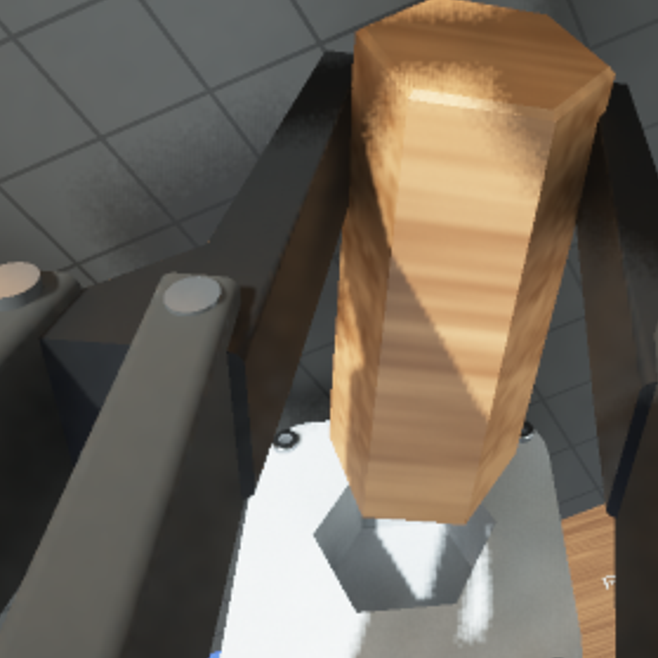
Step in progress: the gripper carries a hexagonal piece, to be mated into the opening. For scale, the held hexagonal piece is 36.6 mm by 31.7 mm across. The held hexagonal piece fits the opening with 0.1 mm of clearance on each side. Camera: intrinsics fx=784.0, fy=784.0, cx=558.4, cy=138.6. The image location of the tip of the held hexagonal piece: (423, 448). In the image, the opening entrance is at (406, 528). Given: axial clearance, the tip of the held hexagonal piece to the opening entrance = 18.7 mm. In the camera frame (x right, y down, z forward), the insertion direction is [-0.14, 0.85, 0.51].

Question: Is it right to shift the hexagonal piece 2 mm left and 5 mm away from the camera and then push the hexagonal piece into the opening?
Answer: No. That move goes the wrong way. Swing the hexagonal piece's tail end 3° left, pivoting on its leading end. Twist it 7° counterclockwise, as seen from its tail end. Move the hexagonal piece 2 mm left and 5 mm towards the camera. Then slide it straight in.
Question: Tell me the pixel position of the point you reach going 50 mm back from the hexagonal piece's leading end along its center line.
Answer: (454, 256)
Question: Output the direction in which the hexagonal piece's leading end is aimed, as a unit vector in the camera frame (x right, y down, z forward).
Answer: [-0.19, 0.83, 0.52]
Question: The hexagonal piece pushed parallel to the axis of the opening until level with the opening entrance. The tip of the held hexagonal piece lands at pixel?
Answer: (418, 506)
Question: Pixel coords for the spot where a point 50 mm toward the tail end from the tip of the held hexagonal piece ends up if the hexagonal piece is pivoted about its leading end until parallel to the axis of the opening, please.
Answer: (440, 251)
